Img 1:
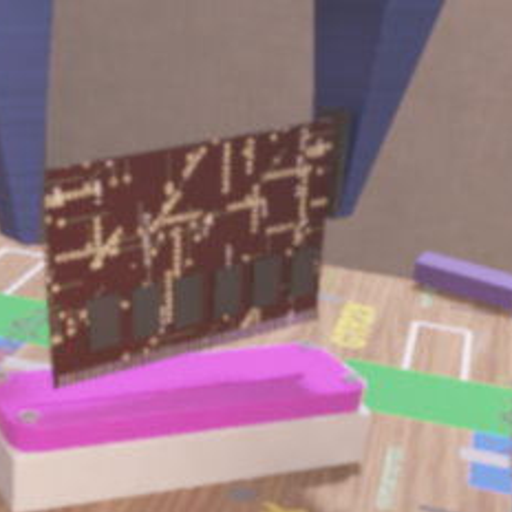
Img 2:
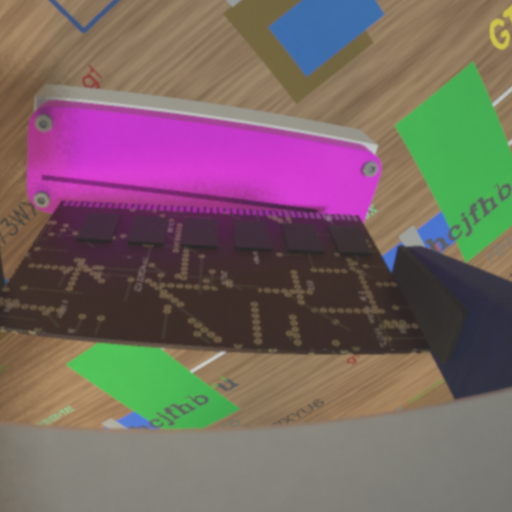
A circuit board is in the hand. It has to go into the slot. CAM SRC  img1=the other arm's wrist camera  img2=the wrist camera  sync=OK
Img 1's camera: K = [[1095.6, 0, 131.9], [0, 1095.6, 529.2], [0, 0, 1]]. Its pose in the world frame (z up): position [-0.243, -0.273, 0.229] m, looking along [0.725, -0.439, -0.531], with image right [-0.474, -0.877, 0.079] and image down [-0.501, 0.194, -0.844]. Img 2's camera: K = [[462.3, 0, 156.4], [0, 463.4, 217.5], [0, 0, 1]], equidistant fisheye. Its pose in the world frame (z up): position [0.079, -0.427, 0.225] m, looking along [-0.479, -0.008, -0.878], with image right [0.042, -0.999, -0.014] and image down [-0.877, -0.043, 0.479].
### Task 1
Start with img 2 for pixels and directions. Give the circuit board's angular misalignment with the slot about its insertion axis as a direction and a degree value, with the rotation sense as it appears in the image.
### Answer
anticlockwise 7 deg
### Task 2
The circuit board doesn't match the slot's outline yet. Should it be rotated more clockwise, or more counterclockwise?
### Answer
It should be rotated more clockwise.
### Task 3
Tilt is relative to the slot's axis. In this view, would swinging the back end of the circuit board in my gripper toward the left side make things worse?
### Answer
Yes
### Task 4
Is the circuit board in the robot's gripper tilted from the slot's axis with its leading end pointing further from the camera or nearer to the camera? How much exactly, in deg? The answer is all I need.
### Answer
Further, 2°
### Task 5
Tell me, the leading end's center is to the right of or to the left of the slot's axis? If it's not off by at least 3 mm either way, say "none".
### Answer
Right
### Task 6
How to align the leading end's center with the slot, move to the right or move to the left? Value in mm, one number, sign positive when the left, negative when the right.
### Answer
+8
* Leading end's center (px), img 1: (192, 352)
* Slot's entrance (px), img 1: (167, 390)
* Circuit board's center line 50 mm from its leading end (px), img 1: (194, 185)
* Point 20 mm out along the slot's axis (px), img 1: (174, 328)
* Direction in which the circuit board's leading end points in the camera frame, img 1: [0.02, 0.83, 0.55]
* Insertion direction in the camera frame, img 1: [-0.08, 0.84, 0.53]
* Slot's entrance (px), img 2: (184, 194)
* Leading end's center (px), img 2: (210, 209)
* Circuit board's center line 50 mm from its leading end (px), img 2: (208, 312)
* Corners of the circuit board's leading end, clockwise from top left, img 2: (68, 200), (351, 214), (350, 219), (69, 204)
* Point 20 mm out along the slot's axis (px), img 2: (186, 224)
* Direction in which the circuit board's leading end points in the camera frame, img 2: [0.11, -0.45, 0.88]
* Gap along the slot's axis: 11 mm
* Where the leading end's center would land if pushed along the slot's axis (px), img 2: (207, 193)
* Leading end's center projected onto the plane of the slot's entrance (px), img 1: (188, 386)
